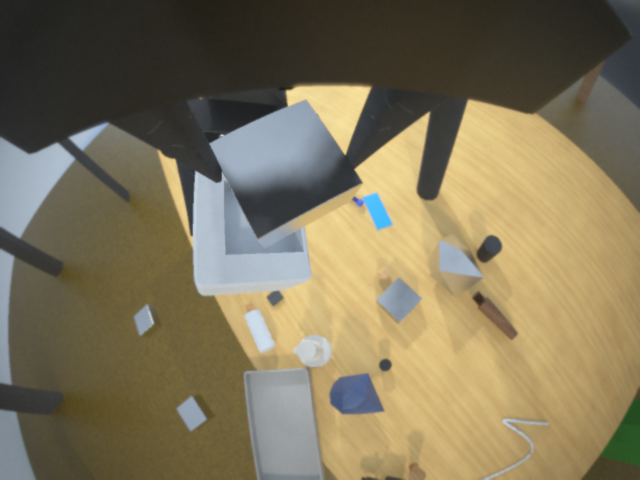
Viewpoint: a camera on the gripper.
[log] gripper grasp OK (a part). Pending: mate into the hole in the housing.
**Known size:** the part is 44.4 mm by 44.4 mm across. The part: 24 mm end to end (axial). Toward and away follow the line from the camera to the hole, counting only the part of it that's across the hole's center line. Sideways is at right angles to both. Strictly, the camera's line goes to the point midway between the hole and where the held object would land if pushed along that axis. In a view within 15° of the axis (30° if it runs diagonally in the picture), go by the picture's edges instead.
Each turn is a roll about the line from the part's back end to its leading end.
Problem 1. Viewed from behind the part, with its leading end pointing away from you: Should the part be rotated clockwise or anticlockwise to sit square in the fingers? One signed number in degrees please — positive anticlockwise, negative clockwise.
-24

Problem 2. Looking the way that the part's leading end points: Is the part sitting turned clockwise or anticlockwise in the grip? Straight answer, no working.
anticlockwise
